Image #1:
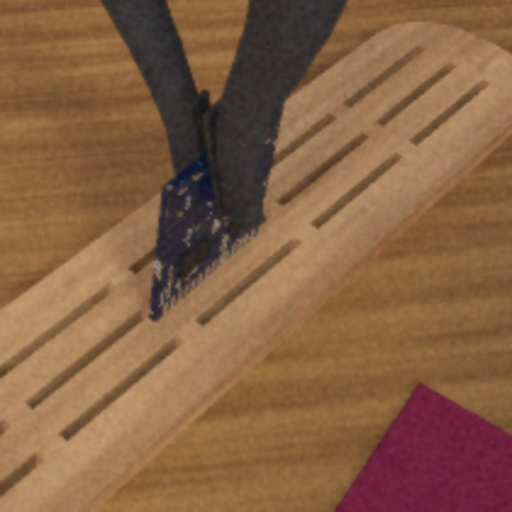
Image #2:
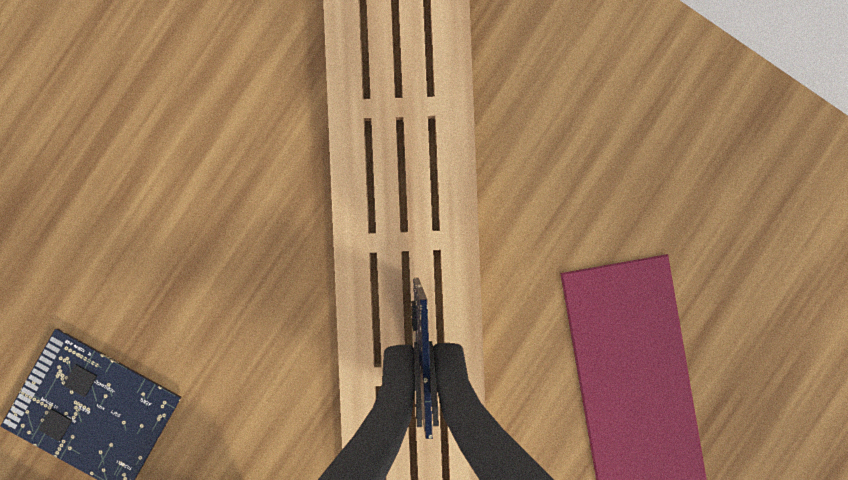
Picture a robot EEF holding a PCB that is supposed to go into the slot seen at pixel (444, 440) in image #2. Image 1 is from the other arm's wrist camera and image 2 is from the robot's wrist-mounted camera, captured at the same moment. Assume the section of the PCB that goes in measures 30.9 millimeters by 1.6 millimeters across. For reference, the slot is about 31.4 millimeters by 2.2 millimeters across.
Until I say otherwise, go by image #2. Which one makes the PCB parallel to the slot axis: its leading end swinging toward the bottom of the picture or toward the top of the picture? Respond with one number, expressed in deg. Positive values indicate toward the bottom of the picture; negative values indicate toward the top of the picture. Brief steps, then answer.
Leading end at (417, 334)
30 mm back along its center line: (424, 359)
If it were straight, that would be at (419, 352)
The difference has a component of 7.4 px toward the bottom of the picture
At about 4.34 px/mm, that's 7.4 / 4.34 = 1.7 mm
Its rear end leans asin(1.7 / 30) = 3° that way, so its leading end points toward the top of the picture
Final answer: 3
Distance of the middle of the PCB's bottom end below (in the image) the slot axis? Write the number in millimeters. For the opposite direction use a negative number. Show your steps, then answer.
Leading end at (417, 334), slot at (444, 440)
Gap along the axis ≈ 1.6 mm
Pushed straight in, it lands at (417, 333)
Its miss has a component of 107.3 px toward the top of the picture
Scale that way ≈ 3.65 px/mm
Offset = 107.3 / 3.65 = 29.4 mm
Final answer: -29.4
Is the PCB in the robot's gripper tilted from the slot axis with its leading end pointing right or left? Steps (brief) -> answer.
Leading end at (417, 334)
30 mm back along its center line: (424, 359)
If it were straight, that would be at (419, 352)
The difference has a component of 4.8 px right
At about 4.34 px/mm, that's 4.8 / 4.34 = 1.1 mm
Its rear end leans asin(1.1 / 30) = 2° that way, so its leading end points left
Final answer: Left
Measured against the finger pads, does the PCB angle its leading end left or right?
Left
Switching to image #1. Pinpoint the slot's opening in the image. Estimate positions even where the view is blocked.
(123, 386)
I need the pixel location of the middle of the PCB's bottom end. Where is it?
(204, 275)
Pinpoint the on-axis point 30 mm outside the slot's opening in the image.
(134, 281)
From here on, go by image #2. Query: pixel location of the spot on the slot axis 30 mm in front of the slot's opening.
(450, 477)
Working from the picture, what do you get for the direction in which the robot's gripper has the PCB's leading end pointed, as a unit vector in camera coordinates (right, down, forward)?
[-0.06, -0.07, 1.00]
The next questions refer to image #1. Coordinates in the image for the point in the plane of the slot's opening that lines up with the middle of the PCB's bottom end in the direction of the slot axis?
(203, 280)
